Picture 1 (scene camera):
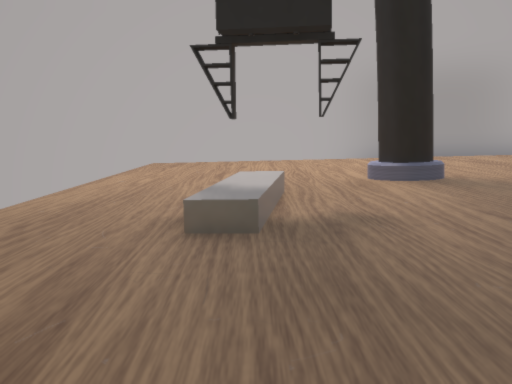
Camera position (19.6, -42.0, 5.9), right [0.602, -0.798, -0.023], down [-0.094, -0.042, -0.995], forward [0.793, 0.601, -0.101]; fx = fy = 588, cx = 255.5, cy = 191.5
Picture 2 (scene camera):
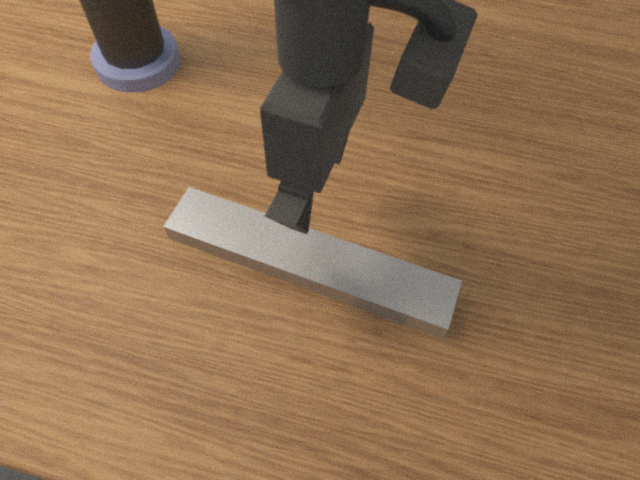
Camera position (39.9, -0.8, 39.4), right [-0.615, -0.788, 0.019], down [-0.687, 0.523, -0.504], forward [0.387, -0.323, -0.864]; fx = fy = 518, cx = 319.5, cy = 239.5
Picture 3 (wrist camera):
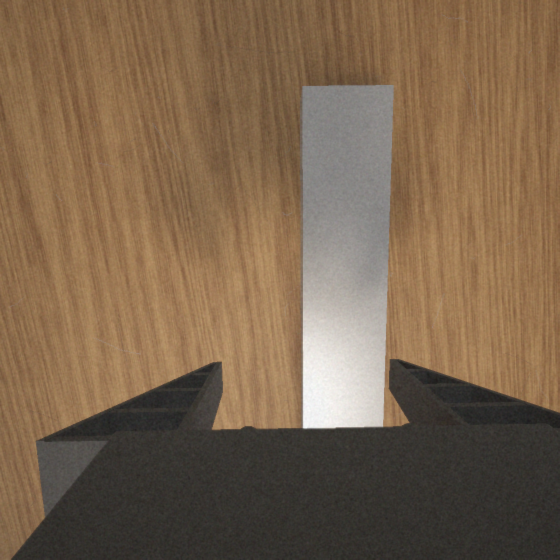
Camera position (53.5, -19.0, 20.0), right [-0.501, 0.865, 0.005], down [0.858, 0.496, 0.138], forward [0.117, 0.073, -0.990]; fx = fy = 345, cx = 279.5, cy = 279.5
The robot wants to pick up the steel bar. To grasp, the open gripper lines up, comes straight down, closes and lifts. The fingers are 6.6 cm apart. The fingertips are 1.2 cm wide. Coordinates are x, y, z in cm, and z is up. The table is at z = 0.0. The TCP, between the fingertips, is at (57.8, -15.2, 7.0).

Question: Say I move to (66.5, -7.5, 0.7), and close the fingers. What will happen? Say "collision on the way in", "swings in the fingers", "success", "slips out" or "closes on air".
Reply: swings in the fingers

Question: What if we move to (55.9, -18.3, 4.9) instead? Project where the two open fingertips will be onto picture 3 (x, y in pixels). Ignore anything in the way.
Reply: (189, 289) and (338, 286)

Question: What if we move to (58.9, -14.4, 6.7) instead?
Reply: (227, 405) and (388, 402)

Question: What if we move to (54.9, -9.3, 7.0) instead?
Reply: (388, 388) and (553, 385)

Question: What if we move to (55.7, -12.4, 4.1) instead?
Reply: (305, 343) and (442, 341)

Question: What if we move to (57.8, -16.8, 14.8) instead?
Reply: (65, 525) and (457, 517)

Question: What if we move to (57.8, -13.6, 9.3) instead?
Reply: (255, 429) and (453, 425)

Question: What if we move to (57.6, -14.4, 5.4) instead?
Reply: (245, 368) and (395, 365)

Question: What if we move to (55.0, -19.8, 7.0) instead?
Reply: (152, 258) and (327, 255)
